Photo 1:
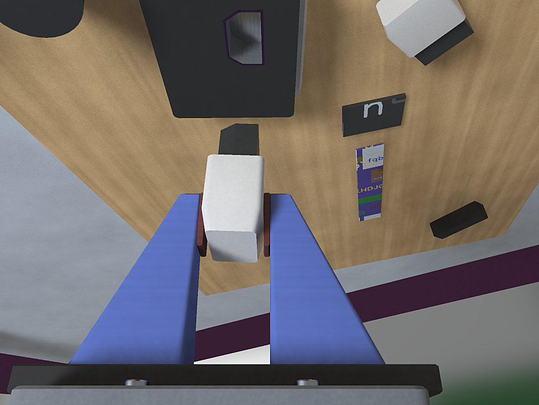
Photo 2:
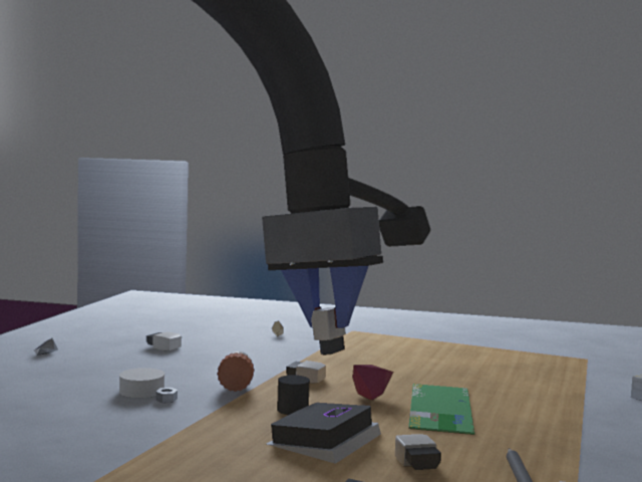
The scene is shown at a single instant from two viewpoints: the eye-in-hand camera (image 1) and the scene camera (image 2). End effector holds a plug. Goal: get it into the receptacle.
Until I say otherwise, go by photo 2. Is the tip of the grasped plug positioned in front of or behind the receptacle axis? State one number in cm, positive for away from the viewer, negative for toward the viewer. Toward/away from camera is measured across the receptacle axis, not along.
0.01
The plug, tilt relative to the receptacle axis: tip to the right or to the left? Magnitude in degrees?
2° right
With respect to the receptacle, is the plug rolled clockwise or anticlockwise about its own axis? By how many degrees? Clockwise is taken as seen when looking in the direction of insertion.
1° clockwise
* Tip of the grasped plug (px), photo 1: [241, 145]
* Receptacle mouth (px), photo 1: [244, 39]
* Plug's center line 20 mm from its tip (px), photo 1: [236, 202]
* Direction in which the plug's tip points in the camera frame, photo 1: [0.04, -0.88, 0.48]
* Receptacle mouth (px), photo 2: [336, 412]
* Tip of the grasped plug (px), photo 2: [331, 352]
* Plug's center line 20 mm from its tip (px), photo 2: [328, 326]
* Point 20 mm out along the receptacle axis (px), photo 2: [334, 386]
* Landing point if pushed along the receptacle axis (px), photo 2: [336, 412]
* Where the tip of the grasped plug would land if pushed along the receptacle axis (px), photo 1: [244, 39]
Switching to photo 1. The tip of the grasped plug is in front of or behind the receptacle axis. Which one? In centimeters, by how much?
0.02 cm in front
